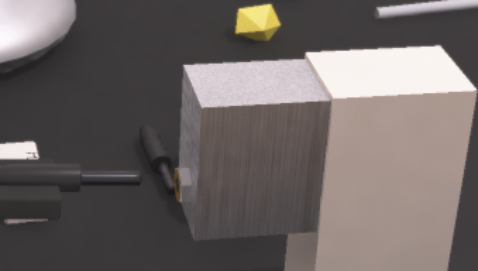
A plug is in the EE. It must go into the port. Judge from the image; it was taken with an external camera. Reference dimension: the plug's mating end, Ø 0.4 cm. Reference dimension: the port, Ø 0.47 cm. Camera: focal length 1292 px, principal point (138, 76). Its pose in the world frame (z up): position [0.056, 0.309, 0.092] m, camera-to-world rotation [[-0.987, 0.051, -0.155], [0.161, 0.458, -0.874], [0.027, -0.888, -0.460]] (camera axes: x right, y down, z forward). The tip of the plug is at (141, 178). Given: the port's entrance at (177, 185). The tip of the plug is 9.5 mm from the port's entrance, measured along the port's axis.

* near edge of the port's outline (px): (178, 185)
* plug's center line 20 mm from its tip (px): (71, 178)
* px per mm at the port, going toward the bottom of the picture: 3.5
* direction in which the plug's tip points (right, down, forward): [0.98, 0.02, 0.19]
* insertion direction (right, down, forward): [0.99, -0.05, 0.16]
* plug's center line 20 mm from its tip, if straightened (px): (71, 183)
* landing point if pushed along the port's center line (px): (173, 176)
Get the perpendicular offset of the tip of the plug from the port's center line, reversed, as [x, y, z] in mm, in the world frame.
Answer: [0.0, 5.8, 0.7]
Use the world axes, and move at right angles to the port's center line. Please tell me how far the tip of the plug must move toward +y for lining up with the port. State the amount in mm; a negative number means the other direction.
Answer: 5.8
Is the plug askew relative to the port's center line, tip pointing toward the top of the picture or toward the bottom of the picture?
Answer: down
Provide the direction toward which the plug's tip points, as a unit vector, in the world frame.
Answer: [-1.00, 0.00, -0.08]
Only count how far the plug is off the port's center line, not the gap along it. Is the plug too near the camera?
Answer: No
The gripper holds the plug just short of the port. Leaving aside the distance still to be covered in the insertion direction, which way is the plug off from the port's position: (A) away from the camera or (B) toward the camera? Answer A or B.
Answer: A
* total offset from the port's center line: 5.8 mm
